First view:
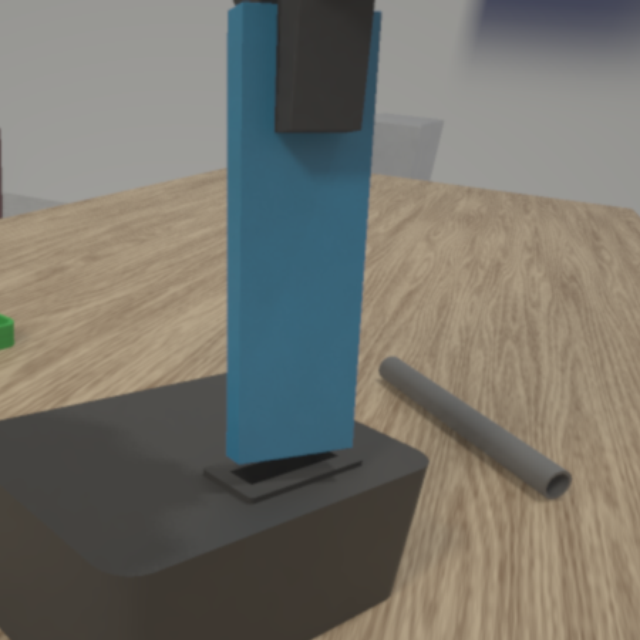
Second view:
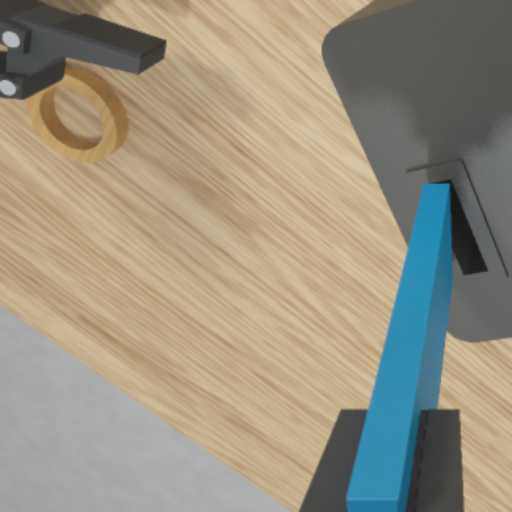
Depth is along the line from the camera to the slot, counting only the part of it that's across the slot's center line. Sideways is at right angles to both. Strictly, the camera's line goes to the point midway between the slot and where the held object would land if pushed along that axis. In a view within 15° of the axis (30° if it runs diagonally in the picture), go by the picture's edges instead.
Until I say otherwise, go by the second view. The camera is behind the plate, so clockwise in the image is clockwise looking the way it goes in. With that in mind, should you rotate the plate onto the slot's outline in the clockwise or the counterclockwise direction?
Rotate it in the counterclockwise direction.
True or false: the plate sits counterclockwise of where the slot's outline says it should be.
False.
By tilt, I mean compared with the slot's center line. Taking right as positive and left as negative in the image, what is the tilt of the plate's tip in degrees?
-7.8°
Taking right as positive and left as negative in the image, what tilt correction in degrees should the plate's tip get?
7.8°
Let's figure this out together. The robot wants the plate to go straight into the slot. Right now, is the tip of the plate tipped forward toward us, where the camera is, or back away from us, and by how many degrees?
Back away from us, 6.5 degrees.
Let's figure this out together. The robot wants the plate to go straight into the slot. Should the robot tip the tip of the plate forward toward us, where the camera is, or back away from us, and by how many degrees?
Forward toward us, 6.5 degrees.
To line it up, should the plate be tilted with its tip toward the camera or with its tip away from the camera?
Tilt it 6.5° with its tip toward the camera.
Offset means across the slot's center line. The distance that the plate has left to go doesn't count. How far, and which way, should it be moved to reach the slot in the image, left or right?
4.3 mm right
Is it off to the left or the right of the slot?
left
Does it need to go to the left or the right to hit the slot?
right
